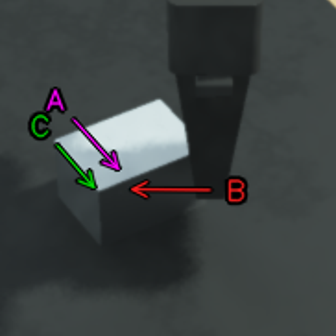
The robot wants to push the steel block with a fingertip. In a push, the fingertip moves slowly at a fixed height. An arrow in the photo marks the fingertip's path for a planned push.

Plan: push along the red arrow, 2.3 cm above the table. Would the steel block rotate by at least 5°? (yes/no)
yes
